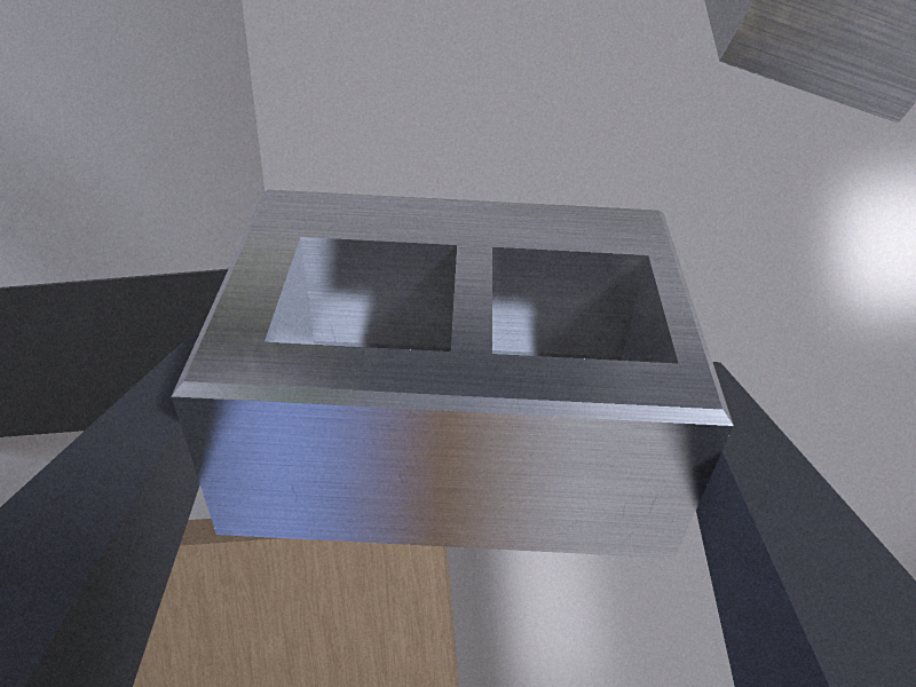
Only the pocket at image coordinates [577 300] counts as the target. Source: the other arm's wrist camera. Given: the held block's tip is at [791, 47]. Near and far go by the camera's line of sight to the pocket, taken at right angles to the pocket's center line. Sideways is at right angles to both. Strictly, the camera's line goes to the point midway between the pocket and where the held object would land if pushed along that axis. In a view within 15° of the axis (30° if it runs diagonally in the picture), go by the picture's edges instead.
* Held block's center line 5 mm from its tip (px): [814, 12]
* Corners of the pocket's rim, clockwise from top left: [492, 246], [648, 255], [678, 363], [492, 353]
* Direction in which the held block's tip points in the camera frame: [-0.26, 0.62, 0.73]
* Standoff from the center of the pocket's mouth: 33.0 mm
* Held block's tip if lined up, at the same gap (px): [618, 86]
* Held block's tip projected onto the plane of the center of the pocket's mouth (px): [722, 246]
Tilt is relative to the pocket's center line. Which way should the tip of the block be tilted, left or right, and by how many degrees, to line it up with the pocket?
Right, 15 degrees
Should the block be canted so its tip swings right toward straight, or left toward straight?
Right
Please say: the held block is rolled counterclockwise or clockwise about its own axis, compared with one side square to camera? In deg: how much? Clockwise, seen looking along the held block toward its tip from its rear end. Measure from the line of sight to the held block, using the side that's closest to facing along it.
Counterclockwise, 24 deg
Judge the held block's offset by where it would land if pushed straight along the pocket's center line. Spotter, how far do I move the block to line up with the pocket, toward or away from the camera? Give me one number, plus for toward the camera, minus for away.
+23.8 mm
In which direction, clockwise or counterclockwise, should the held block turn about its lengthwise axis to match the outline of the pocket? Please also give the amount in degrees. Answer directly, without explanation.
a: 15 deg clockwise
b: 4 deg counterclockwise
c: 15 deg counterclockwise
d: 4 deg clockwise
b
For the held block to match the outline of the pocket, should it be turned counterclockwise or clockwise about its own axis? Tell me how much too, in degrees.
Counterclockwise, 4 deg
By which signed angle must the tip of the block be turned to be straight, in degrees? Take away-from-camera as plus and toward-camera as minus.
-2°
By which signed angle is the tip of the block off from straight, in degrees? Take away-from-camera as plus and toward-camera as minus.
+2°
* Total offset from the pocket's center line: 30.8 mm
